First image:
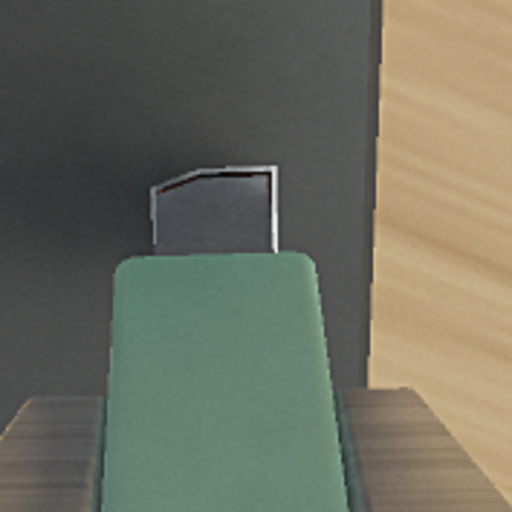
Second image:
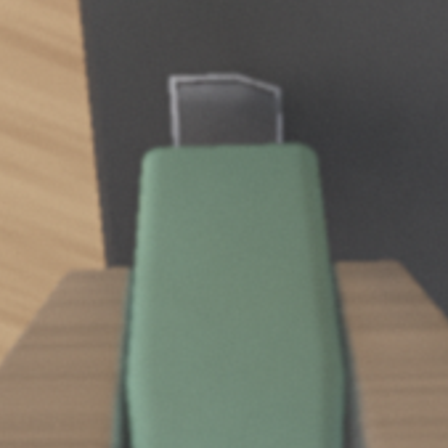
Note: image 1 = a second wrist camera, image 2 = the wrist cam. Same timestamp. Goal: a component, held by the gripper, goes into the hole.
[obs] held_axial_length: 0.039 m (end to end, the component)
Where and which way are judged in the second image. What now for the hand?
It's lined up and straight, so slide it straight in.
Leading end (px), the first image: [212, 226]
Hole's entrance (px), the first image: [214, 224]
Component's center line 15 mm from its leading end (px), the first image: [218, 374]
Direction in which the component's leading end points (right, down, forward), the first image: [0.02, -0.55, 0.84]
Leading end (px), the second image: [229, 125]
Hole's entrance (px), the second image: [226, 124]
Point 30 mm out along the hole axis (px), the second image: [236, 414]
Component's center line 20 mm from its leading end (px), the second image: [233, 299]
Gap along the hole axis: 0.2 mm
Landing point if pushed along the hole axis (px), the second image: [229, 124]
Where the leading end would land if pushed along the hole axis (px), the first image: [212, 225]
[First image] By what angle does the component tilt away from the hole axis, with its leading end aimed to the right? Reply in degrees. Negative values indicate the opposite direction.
-0.3
